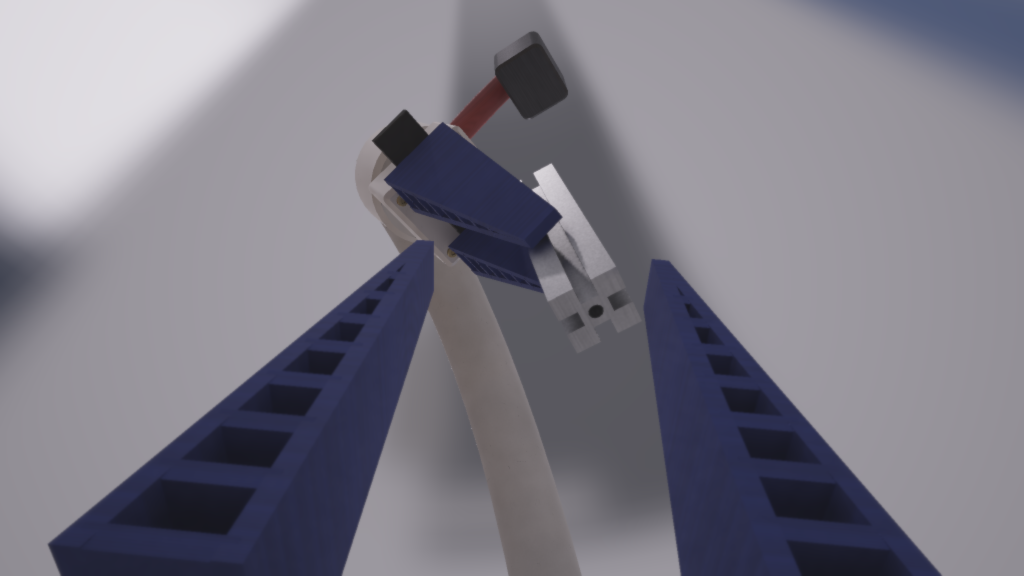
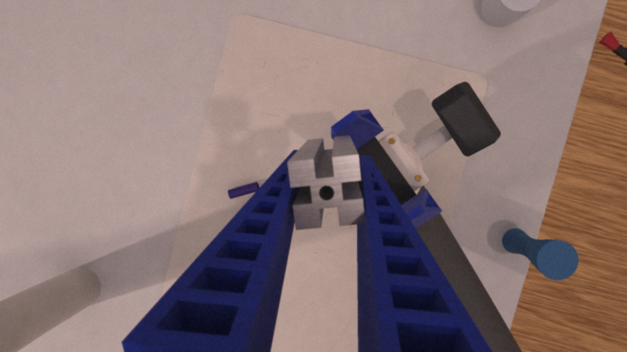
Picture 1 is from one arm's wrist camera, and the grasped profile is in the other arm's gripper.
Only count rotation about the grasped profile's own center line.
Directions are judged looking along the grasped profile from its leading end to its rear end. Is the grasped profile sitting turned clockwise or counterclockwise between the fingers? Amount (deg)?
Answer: clockwise, 11°
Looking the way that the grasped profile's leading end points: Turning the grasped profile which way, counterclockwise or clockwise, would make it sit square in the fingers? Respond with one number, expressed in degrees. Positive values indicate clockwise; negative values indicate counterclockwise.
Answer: 11
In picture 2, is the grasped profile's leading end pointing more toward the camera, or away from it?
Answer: away
